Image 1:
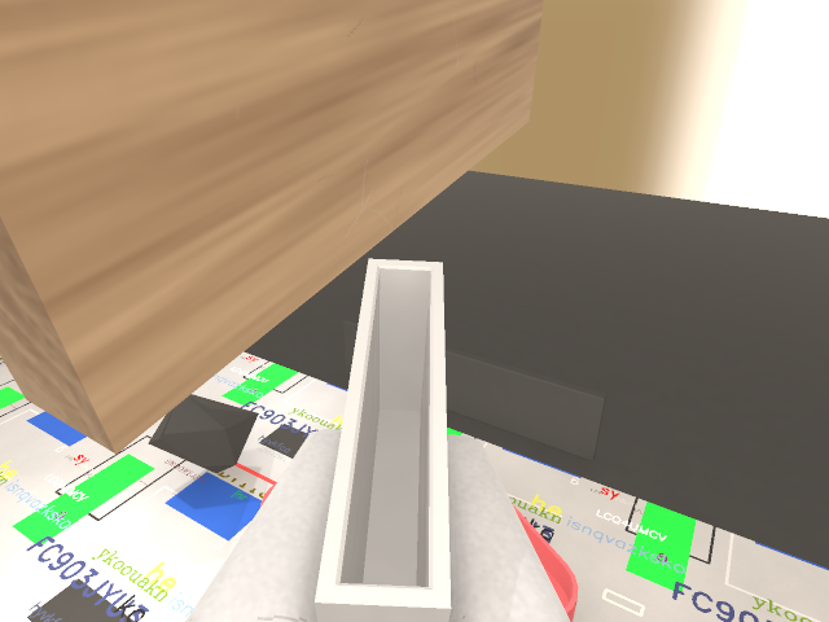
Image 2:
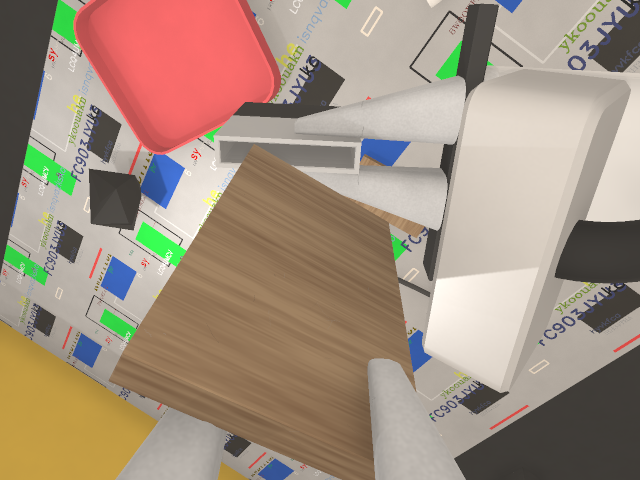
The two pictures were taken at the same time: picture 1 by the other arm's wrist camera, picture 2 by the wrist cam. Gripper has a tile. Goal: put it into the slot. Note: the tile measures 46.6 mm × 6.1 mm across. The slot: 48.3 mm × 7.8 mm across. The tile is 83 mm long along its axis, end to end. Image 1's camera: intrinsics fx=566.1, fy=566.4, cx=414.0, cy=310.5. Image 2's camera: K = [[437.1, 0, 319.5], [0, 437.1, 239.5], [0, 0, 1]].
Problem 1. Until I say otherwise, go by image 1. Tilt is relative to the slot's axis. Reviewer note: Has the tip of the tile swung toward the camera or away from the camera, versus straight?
The tip has swung 3° toward the camera.
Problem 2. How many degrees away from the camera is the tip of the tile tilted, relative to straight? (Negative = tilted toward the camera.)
-3°
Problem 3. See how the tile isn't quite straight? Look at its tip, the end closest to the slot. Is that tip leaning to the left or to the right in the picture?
Right
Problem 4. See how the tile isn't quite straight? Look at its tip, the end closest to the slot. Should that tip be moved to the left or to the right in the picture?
Left
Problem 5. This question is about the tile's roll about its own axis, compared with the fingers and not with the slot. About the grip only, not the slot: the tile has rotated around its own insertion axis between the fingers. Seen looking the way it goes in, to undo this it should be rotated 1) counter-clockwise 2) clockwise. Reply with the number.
1
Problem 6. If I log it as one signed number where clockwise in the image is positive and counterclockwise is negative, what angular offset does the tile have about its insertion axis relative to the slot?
28°
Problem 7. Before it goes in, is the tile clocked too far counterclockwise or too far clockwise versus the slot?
clockwise
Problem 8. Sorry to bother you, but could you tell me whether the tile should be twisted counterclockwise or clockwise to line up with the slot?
Counterclockwise
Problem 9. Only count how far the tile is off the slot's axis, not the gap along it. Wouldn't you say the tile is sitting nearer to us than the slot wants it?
Yes
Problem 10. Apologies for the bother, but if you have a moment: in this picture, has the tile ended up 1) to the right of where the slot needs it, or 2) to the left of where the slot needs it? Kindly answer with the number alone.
2
